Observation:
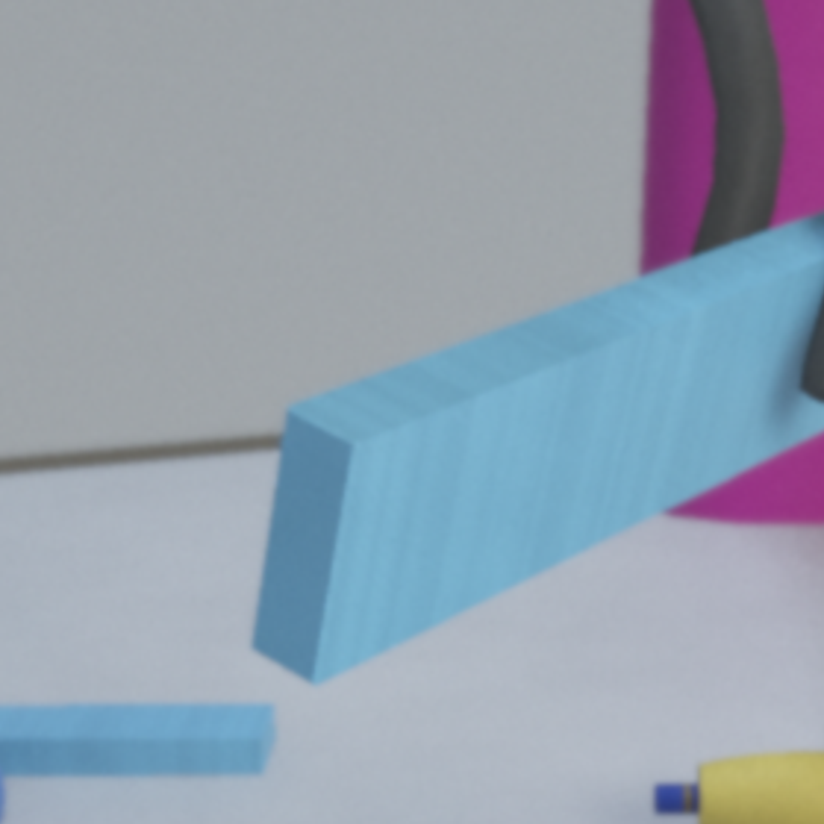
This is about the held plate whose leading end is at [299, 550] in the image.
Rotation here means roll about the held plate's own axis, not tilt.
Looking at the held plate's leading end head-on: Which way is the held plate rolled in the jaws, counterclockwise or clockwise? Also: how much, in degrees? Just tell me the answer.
17.8 degrees clockwise
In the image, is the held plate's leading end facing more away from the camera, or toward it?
toward
